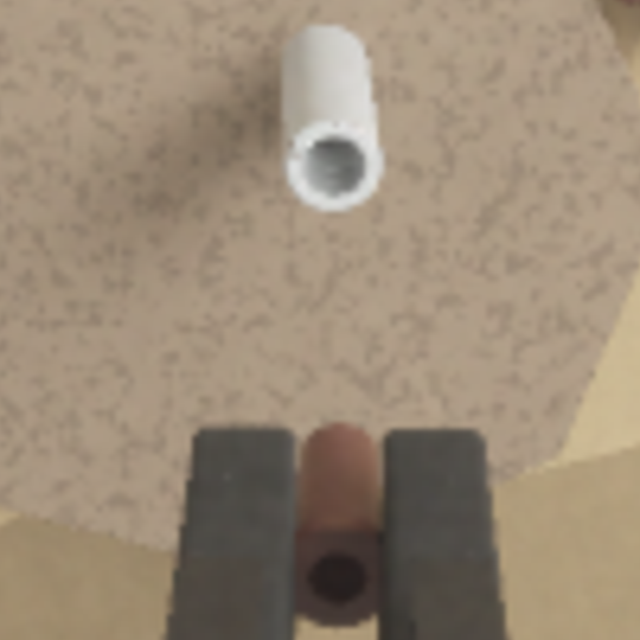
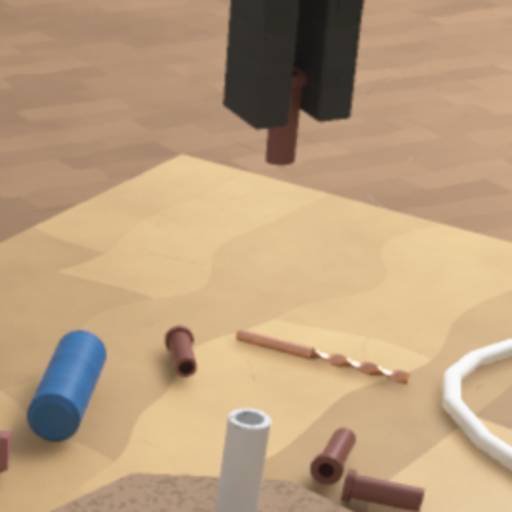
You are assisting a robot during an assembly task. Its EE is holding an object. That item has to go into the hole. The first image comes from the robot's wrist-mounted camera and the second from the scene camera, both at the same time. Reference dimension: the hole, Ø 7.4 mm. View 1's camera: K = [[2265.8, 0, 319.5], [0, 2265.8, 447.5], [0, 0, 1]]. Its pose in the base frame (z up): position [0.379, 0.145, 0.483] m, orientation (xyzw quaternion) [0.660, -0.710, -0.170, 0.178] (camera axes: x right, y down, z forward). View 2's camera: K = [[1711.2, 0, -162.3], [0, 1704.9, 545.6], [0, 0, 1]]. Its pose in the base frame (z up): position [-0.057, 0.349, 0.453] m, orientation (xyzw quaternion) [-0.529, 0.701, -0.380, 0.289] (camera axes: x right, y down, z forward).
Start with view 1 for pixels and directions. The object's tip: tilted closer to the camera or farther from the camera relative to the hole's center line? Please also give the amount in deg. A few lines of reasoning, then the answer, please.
If it were straight, the object would be seen about 29° from end-on
It's seen about 27° from end-on
Its back end leans 29 - 27 = 2° closer to the camera, so its tip points farther from the camera
So: 2 deg farther
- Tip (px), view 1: [339, 458]
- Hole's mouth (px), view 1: [333, 167]
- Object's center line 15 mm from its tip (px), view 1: [338, 543]
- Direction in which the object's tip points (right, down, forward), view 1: [0.01, -0.45, 0.89]
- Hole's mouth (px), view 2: [249, 418]
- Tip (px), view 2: [280, 160]
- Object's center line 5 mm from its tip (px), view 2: [282, 139]
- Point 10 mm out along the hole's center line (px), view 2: [254, 383]
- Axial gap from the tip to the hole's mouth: 68.7 mm
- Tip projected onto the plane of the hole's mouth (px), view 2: [243, 418]
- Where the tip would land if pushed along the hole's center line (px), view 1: [317, 167]

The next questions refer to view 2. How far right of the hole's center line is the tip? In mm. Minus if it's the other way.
-1.6

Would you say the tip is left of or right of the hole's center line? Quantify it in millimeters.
1.6 mm left
